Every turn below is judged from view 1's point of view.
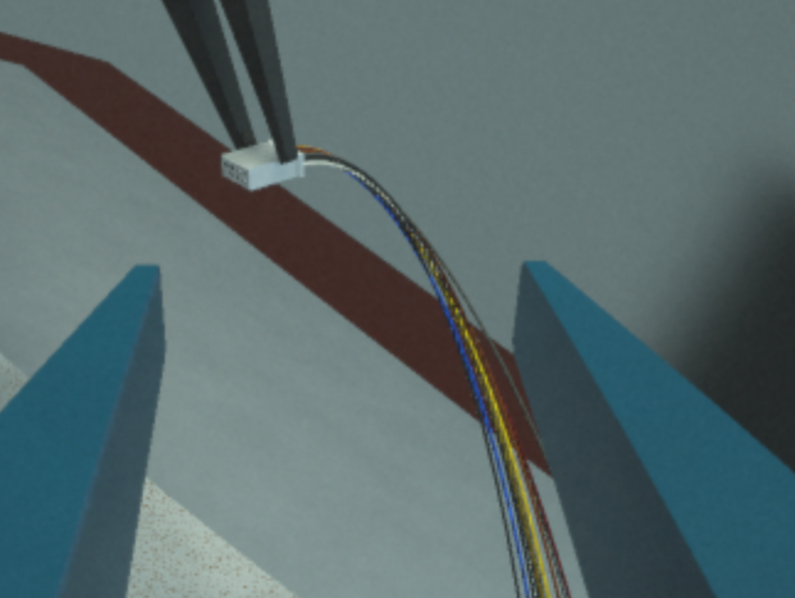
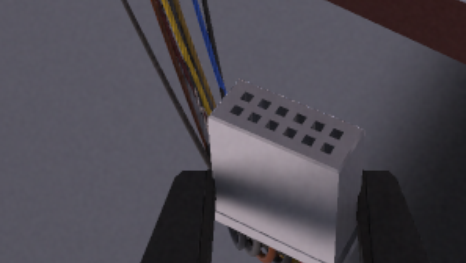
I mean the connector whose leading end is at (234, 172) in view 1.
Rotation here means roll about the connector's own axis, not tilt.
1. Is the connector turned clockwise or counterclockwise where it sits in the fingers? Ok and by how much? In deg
Clockwise, 29°

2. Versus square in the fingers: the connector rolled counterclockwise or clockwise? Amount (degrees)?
Clockwise, 29°
